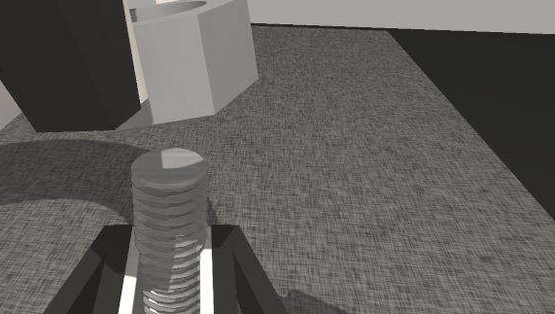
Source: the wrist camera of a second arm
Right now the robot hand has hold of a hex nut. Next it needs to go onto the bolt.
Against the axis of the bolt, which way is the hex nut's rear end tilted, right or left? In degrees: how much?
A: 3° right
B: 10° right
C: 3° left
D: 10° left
D
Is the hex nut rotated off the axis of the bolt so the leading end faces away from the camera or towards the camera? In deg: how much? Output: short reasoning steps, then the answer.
If it were straight, the hex nut would be seen about 69° from end-on
It's seen about 73° from end-on
Its rear end leans 73 - 69 = 4° away from the camera, so its leading end points towards the camera
Answer: 4° towards
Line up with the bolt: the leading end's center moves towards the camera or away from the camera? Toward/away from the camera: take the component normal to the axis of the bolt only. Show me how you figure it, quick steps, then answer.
Leading end at (167, 97), bolt at (169, 164)
Gap along the axis ≈ 12.2 mm
Pushed straight on, it lands at (169, 201)
Its miss has a component of 36.9 px towards the camera
Scale that way ≈ 4.58 px/mm
Offset = 36.9 / 4.58 = 8.1 mm
Answer: Away
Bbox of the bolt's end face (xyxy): [131, 146, 206, 185]
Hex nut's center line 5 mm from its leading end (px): (157, 48)
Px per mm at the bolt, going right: 7.9
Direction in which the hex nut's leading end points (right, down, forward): [0.18, 0.95, 0.27]
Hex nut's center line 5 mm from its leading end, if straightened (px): (165, 48)
